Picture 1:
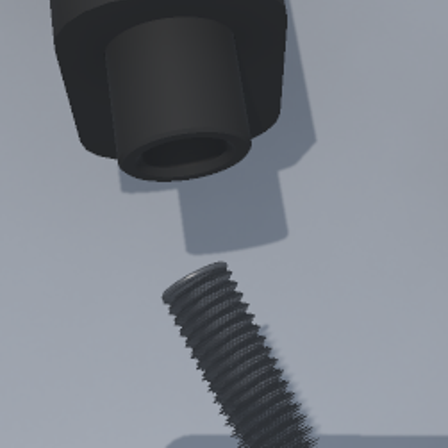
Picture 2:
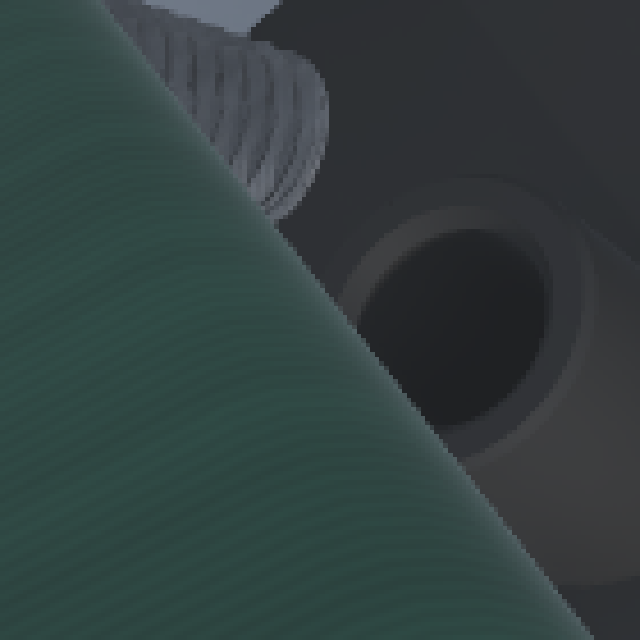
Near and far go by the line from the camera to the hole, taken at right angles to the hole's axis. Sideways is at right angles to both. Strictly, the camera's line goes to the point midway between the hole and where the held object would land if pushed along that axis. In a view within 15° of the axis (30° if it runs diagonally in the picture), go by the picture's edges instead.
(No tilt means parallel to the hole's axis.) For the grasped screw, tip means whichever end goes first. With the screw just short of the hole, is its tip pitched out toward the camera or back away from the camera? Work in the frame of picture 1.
Out toward the camera
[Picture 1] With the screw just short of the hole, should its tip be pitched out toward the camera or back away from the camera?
Back away from the camera
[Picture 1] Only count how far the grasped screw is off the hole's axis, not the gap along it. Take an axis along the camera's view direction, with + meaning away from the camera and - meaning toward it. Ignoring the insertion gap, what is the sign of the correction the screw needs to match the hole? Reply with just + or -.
-
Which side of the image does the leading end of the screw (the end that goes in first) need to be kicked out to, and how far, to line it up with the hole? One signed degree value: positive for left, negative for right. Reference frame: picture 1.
-19°
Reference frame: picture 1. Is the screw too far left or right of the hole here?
left
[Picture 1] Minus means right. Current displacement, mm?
1 mm
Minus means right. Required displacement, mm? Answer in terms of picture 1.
-1 mm
